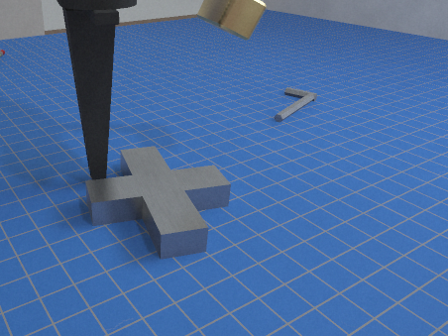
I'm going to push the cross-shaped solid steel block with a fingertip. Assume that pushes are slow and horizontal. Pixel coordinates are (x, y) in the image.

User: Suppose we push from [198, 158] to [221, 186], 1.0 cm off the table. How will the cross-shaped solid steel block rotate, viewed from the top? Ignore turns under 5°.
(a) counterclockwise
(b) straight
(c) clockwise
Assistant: c
